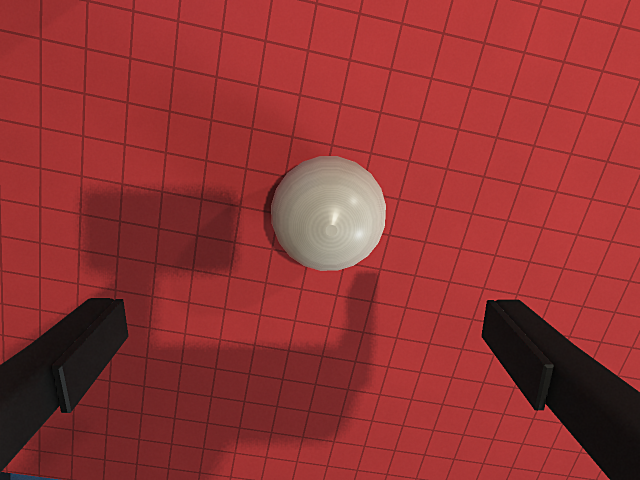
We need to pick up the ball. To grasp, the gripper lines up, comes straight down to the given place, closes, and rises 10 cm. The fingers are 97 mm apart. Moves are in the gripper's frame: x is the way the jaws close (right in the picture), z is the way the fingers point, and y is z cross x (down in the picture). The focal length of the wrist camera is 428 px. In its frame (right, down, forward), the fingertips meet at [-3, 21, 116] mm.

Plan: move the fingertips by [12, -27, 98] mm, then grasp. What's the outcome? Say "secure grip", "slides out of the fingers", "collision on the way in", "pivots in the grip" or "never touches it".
slides out of the fingers
